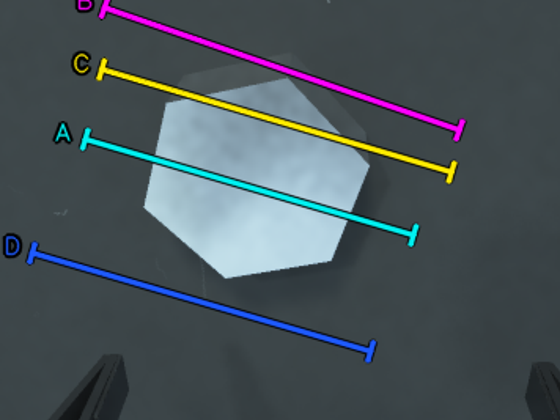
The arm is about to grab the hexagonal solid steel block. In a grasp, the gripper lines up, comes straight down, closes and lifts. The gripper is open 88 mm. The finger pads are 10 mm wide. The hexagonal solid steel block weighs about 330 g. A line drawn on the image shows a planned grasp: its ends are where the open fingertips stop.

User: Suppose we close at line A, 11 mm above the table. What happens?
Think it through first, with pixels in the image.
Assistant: Open fingertips: (85, 139) and (413, 235)
Way in: clear.
The fingers overlap it by 10 mm from their tips.
Width at the pads: 48 mm
Once gripped, the pads press on it head-on.
Weight: about 330 g
Center of mass: (257, 168), 6 mm horizontally from the middle of where it's gripped
The pads can hold that.
Answer: It's held firmly, and lifts cleanly.
